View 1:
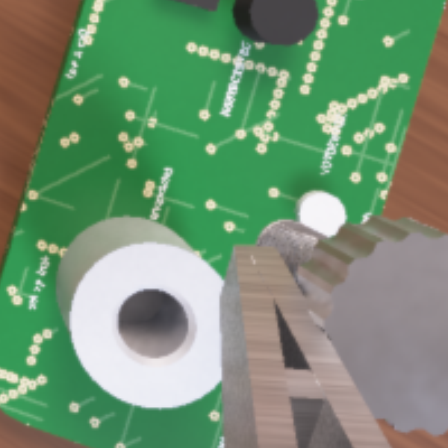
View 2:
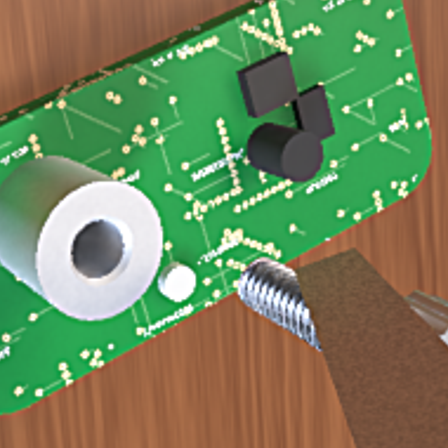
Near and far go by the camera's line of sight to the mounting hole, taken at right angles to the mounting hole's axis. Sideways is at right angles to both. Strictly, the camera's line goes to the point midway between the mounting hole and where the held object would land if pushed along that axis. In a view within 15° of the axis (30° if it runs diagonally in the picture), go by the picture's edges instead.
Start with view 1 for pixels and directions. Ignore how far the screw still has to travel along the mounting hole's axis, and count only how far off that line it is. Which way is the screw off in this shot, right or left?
It's off to the right.
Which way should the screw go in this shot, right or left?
It should go left.
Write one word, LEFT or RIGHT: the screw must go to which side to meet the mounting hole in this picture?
LEFT
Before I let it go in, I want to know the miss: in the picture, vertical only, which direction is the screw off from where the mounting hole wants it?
Up
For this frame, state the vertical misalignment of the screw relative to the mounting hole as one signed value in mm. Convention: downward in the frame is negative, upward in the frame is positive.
+10.3 mm
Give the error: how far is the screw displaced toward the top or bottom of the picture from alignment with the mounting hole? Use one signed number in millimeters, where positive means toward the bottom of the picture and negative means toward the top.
-10.3 mm
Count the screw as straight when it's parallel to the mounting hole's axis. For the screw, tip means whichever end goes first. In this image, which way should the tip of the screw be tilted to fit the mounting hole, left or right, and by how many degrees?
Right, 5 degrees
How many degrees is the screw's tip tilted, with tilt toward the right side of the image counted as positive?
-5°
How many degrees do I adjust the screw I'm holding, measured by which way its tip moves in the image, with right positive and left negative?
5°
